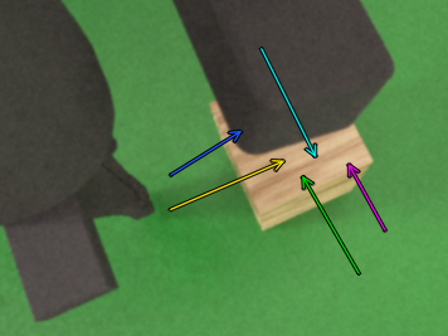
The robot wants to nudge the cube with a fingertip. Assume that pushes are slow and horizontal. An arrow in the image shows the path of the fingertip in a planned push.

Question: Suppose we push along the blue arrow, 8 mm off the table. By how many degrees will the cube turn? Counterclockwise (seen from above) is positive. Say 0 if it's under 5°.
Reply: -17

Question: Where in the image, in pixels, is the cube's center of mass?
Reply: (288, 151)

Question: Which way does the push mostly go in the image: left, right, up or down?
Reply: right

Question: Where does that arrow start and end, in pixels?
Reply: From (170, 174) to (240, 131)
